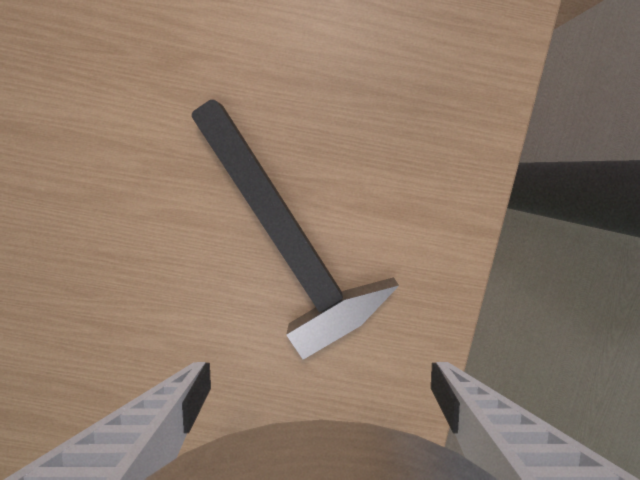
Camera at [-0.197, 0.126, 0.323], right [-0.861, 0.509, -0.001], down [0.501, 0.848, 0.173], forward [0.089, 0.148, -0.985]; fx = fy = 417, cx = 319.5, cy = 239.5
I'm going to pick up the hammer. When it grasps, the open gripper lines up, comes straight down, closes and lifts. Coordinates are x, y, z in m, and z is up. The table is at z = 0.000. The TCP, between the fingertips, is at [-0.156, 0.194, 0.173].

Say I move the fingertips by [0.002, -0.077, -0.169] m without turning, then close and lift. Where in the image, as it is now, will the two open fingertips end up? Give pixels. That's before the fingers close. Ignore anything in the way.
[210, 185] and [322, 185]

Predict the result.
It swings in the fingers, since they grip too far from its center of mass.

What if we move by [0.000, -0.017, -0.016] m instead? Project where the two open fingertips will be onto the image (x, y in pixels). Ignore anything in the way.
[198, 324] and [402, 324]

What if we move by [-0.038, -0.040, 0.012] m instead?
[229, 243] and [482, 243]

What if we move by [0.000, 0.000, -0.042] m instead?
[233, 333] and [408, 332]

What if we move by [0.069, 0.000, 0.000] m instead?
[66, 456] and [278, 456]
